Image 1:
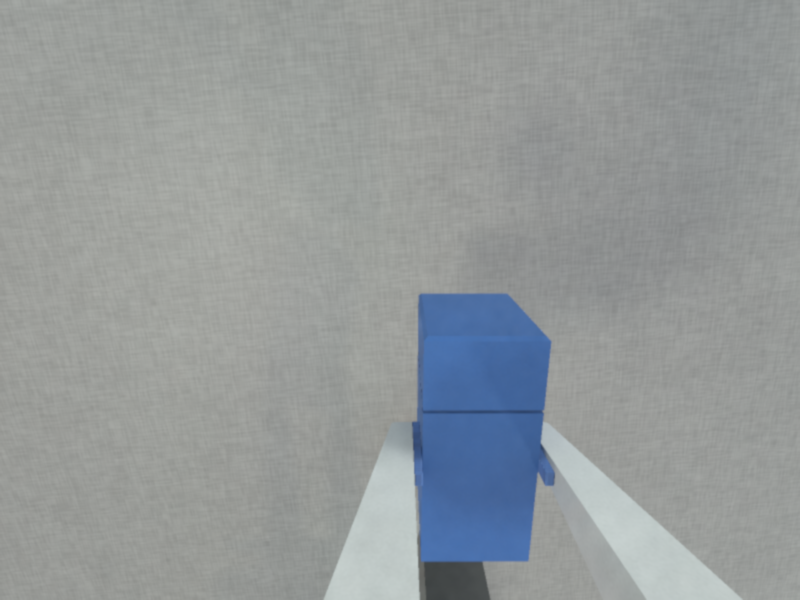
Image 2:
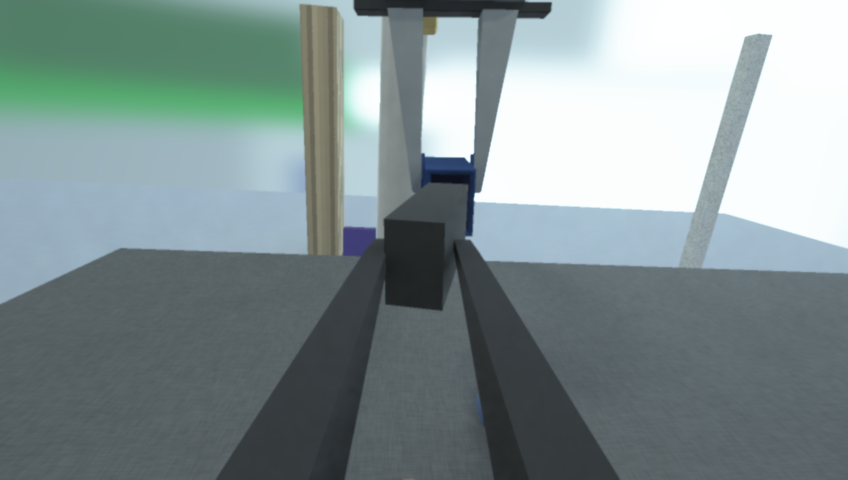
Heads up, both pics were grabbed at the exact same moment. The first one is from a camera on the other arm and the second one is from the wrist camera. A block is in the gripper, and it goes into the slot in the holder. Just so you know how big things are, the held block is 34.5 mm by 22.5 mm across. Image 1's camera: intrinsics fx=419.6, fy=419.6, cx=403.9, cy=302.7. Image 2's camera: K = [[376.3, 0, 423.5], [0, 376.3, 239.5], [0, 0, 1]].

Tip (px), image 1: (453, 562)
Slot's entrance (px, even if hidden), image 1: (464, 507)
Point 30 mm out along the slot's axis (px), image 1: (461, 574)
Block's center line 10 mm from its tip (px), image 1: (447, 583)
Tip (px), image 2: (447, 213)
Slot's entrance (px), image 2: (449, 203)
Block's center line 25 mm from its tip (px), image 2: (440, 224)
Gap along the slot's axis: 24 mm
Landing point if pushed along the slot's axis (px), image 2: (445, 203)
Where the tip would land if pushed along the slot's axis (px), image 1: (456, 507)
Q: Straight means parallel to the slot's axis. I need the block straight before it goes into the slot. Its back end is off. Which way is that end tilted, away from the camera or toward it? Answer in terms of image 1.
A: Toward the camera.
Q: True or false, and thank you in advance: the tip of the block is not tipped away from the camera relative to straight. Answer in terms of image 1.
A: False
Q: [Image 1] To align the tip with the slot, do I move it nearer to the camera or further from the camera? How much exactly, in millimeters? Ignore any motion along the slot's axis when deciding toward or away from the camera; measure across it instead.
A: 1 mm further
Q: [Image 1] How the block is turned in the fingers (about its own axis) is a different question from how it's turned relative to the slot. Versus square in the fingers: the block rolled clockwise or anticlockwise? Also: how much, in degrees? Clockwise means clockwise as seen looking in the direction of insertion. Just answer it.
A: 0.1° clockwise
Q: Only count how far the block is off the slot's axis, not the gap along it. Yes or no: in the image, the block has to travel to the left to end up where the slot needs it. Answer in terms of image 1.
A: No
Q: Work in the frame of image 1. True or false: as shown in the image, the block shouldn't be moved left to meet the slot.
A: True
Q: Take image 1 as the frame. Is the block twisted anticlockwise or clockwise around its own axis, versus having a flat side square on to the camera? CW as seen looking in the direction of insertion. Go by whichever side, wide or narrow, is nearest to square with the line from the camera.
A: Clockwise
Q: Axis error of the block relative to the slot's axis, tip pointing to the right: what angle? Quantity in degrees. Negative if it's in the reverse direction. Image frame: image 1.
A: 11.5
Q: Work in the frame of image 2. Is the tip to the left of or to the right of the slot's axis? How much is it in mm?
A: 3 mm left
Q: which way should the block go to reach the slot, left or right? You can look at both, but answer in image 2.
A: right
